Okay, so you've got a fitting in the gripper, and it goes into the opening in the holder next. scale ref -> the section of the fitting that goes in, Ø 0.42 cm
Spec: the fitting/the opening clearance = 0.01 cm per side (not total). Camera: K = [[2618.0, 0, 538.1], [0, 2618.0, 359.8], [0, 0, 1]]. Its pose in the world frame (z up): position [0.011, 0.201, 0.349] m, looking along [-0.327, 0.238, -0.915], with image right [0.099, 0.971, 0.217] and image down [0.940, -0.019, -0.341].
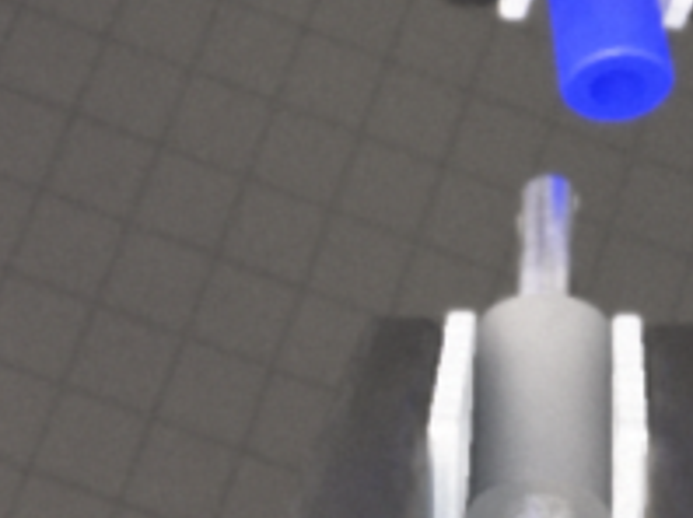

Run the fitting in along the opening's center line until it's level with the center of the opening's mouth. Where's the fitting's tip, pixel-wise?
(540, 124)
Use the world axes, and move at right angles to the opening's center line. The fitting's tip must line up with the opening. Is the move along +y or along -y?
+y
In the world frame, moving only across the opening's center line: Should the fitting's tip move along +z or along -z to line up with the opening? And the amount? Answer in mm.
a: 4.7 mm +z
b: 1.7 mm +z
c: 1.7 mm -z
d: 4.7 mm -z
a
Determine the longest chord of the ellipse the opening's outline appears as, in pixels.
58 px
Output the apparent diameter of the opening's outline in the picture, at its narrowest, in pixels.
37 px
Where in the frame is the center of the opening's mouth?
(617, 87)
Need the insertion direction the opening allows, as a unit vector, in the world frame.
[-0.97, 0.05, -0.25]
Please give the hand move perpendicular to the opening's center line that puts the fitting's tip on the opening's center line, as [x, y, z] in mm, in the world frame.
[-0.9, 5.2, 4.7]
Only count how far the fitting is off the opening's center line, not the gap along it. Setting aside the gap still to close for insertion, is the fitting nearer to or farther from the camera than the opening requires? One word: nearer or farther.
farther
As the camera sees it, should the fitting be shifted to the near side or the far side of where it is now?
the near side
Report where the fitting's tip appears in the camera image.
(549, 191)
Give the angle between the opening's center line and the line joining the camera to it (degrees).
51°
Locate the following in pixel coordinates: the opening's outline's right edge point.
(646, 83)
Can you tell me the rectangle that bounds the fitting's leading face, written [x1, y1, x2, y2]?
[525, 175, 572, 206]
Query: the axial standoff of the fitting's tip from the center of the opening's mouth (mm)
6.6 mm
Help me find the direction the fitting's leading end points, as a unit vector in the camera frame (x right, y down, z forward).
[0.03, -0.79, 0.61]
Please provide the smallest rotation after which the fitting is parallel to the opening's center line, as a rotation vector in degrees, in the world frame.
[-2, 3, 8]
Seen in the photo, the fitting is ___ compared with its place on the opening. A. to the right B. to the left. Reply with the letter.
B
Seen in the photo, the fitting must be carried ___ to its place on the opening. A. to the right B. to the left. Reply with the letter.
A
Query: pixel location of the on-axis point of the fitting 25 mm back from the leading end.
(540, 458)
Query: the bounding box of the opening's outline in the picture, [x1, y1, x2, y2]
[589, 68, 646, 106]
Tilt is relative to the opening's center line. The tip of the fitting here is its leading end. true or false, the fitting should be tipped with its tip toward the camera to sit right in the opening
true
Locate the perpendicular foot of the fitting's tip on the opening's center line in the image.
(628, 154)
